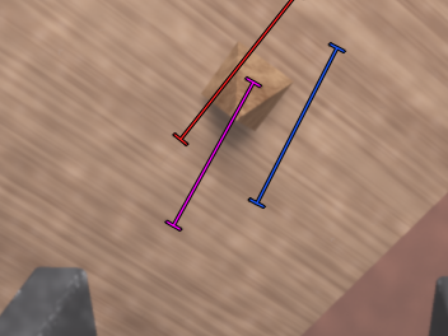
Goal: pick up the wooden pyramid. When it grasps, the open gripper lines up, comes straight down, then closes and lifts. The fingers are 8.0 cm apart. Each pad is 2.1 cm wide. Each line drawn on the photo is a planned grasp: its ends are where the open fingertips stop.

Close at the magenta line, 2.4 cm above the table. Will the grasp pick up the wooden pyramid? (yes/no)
yes
